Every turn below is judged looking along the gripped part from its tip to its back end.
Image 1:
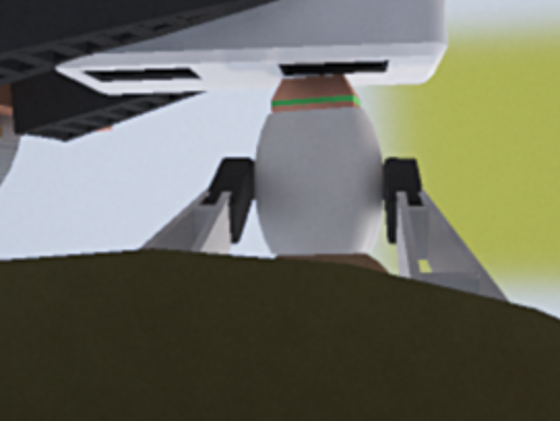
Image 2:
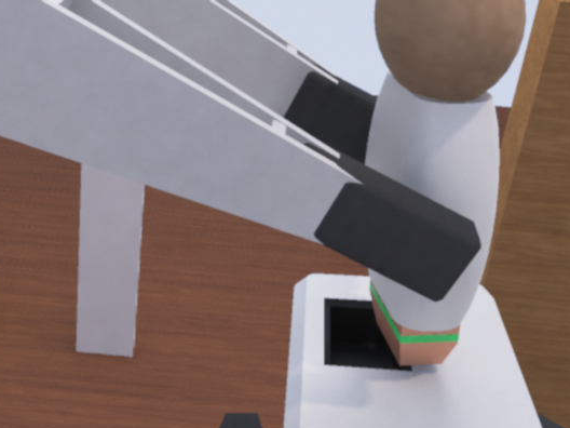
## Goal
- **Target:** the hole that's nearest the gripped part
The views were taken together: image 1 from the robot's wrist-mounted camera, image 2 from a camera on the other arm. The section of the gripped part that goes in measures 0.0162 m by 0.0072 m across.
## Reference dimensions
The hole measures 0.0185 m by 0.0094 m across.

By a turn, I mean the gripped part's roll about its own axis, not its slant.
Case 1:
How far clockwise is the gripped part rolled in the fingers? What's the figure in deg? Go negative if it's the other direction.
11

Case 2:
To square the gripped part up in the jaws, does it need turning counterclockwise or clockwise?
Counterclockwise
